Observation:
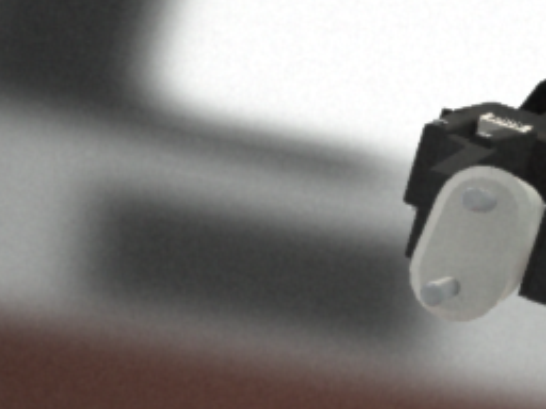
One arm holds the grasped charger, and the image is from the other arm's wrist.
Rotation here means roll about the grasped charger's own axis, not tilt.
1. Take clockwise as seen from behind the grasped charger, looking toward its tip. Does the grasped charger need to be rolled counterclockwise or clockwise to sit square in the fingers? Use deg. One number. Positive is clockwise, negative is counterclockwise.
5
